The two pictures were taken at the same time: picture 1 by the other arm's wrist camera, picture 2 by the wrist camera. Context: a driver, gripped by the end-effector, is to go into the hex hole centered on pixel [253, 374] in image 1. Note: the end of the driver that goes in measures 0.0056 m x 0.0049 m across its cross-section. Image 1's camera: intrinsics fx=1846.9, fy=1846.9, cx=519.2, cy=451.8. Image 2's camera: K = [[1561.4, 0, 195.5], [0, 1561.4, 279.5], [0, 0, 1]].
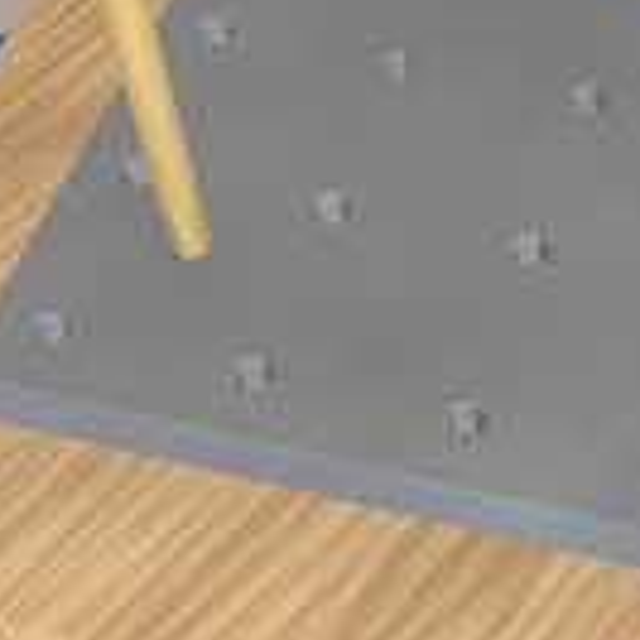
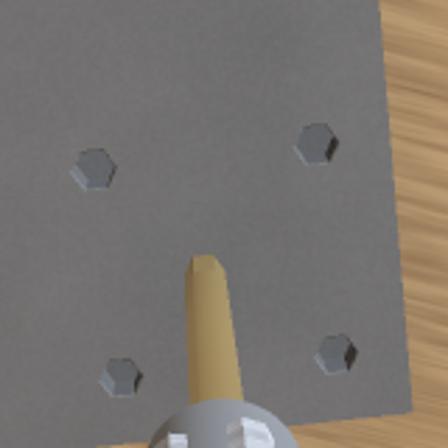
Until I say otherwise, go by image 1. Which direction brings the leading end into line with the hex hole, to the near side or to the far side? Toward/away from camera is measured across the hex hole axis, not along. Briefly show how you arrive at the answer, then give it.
Leading end at (192,245), hex hole at (253,374)
Gap along the axis ≈ 2.7 mm
Pushed straight in, it lands at (196,258)
Its miss has a component of 126.2 px to the far side
Scale that way ≈ 5.54 px/mm
Offset = 126.2 / 5.54 = 22.8 mm
Answer: Near side
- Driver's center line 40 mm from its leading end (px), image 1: (132,31)
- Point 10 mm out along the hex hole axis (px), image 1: (242,327)
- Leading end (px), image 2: (204,271)
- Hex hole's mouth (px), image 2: (316,145)
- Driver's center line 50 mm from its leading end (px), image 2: (214,383)
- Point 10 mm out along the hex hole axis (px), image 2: (322,157)
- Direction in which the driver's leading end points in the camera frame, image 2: [-0.02, -0.24, 0.97]
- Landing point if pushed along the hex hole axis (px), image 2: (204,267)
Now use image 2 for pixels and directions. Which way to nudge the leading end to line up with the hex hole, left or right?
Right
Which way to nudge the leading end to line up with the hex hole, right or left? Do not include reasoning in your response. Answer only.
Right
